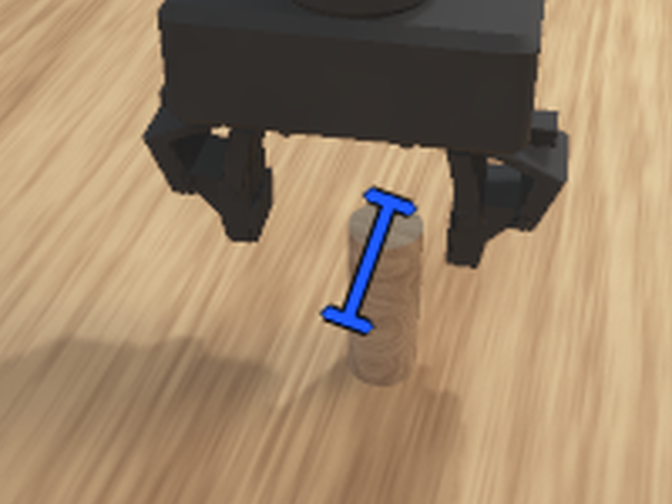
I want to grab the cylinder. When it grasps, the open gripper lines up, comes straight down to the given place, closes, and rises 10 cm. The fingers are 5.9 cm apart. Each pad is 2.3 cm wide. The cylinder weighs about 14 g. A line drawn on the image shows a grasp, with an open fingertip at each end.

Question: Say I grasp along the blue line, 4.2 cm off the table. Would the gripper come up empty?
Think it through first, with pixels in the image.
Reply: Open fingertips: (347, 320) and (390, 201)
Way in: clear.
The fingers overlap it by 1.5 cm from their tips.
Width at the pads: 2.2 cm
Once gripped, the pads press on it head-on.
Weight: about 14 g
Center of mass: (383, 296), 0.3 cm horizontally from the middle of where it's gripped
The pads can hold that.
Answer: No
